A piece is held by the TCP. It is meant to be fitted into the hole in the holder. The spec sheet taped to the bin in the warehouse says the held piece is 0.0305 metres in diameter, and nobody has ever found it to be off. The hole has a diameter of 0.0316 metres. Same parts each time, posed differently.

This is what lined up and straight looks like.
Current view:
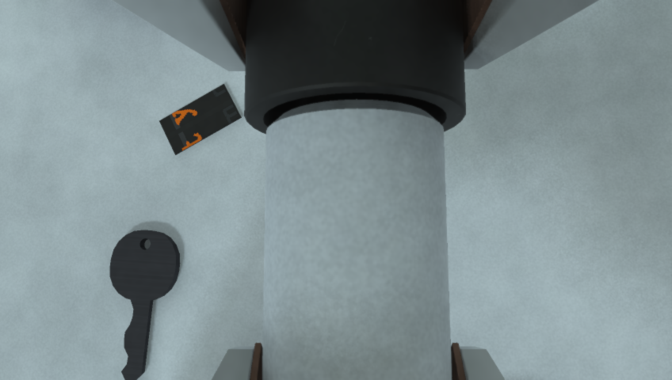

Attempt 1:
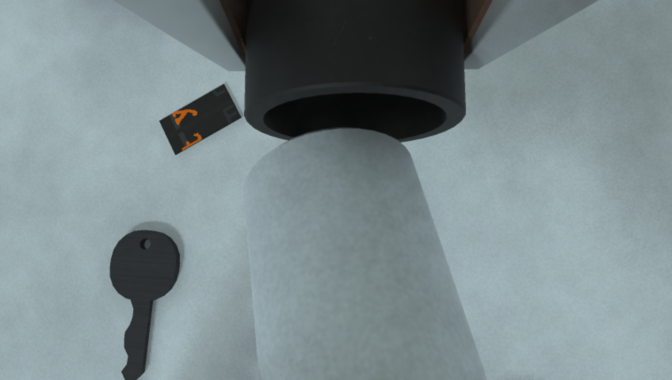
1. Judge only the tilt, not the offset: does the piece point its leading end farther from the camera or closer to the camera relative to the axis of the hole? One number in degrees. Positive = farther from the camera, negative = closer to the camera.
+26
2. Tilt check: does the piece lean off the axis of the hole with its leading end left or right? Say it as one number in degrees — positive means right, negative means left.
-10
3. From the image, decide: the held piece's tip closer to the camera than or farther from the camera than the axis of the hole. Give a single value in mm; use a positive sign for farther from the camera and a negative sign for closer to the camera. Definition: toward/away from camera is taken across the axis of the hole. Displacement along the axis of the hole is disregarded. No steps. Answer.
+3.8
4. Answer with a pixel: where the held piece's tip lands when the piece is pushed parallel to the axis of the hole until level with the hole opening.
[328, 128]

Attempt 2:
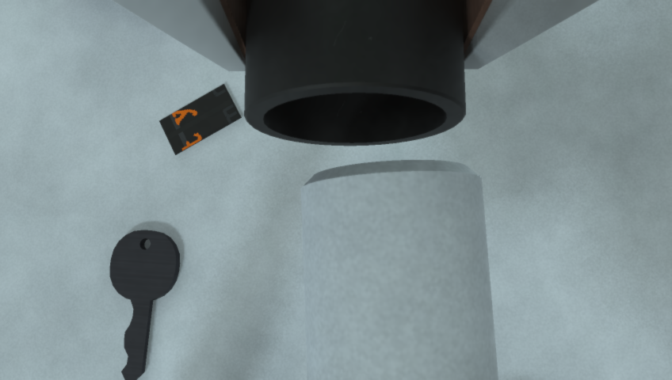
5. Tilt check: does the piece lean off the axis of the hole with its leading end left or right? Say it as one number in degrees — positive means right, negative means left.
-2
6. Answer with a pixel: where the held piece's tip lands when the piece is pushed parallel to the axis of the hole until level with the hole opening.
[387, 122]

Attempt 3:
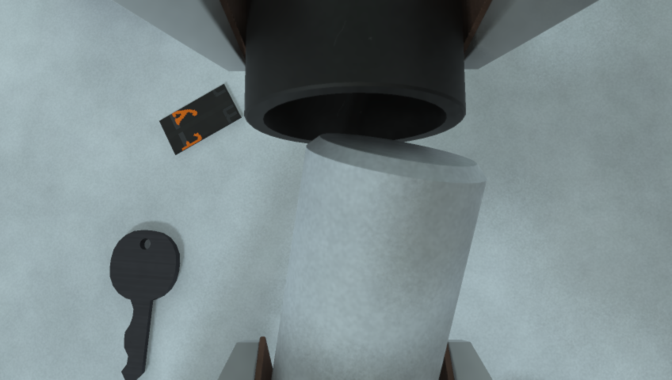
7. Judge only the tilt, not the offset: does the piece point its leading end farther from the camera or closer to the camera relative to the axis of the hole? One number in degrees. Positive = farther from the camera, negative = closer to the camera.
-19
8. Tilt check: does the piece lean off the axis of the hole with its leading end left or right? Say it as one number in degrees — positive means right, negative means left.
+11
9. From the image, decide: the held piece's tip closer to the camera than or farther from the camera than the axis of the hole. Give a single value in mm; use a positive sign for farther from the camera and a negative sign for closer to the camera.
-1.7
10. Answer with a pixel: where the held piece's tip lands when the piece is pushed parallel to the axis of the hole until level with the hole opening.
[396, 118]

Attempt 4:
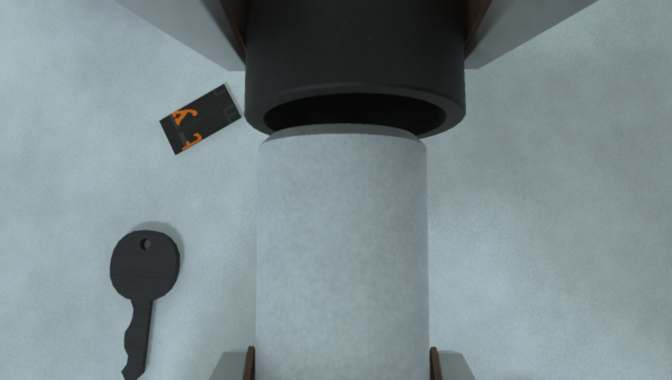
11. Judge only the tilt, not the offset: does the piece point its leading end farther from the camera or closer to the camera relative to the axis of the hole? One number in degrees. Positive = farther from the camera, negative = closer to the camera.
-3
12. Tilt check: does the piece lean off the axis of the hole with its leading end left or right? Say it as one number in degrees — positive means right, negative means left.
0
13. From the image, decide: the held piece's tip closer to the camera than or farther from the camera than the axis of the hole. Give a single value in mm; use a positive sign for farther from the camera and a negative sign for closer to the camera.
+4.3
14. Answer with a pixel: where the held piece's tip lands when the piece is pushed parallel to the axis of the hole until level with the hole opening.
[342, 129]

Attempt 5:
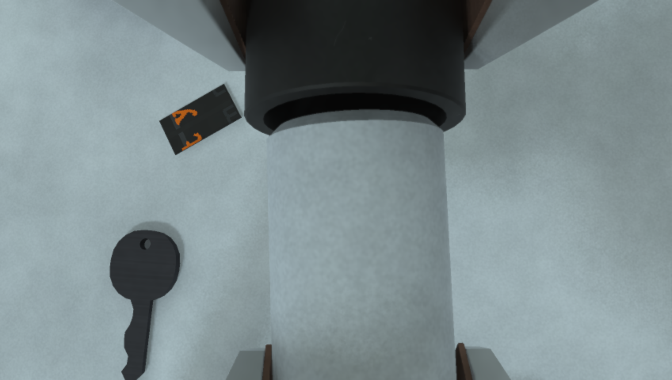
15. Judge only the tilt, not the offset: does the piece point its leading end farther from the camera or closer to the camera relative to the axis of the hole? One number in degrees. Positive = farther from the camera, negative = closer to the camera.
-3
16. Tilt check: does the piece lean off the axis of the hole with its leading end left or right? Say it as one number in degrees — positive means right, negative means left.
-2
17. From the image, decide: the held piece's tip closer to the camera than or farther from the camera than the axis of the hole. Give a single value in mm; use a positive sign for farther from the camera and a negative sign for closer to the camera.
0.0
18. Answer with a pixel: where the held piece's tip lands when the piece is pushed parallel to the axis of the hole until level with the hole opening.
[353, 122]

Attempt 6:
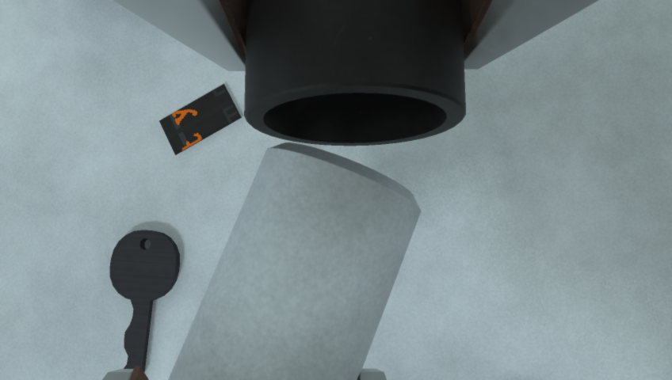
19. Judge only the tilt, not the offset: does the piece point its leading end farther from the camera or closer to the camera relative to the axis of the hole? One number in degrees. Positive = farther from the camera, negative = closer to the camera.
+1
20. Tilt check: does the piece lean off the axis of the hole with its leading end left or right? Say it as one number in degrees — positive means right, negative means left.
+22
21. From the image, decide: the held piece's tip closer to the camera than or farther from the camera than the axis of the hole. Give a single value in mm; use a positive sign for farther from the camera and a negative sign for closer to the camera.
+6.0
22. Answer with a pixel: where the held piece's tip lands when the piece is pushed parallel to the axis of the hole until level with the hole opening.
[346, 131]

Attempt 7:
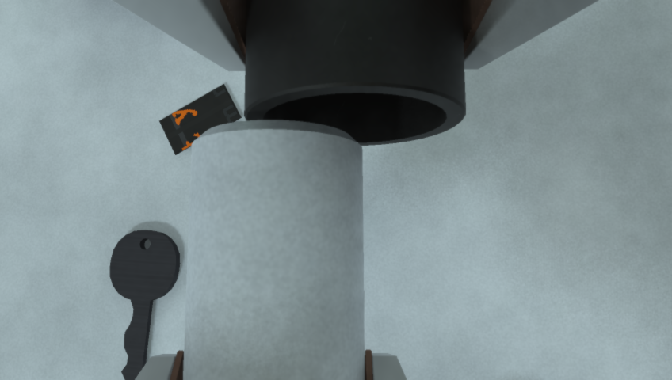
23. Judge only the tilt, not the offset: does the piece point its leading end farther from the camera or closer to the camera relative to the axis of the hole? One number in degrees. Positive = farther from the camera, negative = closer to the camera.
0
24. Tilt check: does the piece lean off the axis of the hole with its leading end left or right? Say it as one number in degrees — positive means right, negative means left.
0
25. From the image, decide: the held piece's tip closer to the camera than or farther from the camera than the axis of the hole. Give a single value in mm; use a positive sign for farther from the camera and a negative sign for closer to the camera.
+4.4
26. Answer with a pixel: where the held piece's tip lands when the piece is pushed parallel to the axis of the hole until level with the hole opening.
[279, 128]
